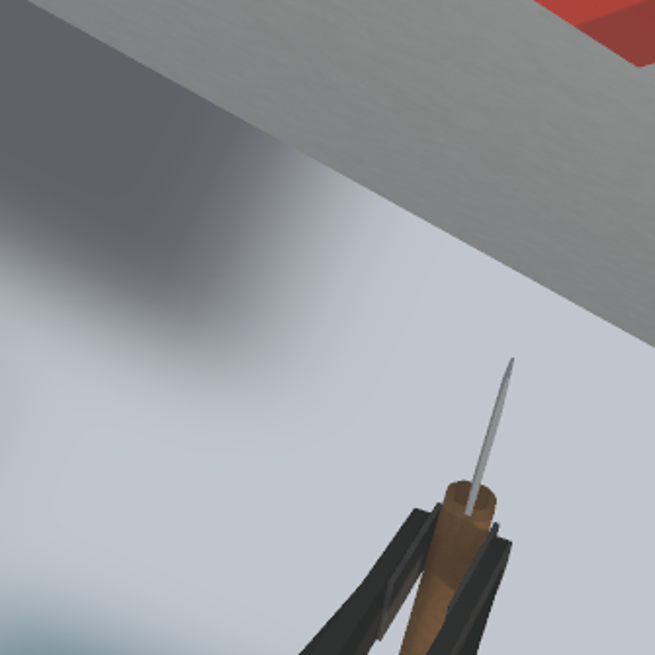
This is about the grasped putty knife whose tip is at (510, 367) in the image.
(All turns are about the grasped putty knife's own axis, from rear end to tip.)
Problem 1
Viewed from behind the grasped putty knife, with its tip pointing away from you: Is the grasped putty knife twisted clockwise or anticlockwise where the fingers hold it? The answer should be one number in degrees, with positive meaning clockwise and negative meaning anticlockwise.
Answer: 10.6
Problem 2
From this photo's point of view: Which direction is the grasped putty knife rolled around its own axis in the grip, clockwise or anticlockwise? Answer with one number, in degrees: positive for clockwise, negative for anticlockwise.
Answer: -10.6
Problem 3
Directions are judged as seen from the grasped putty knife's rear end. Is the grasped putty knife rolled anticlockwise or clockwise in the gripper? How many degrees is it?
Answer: Clockwise, 10.6 degrees
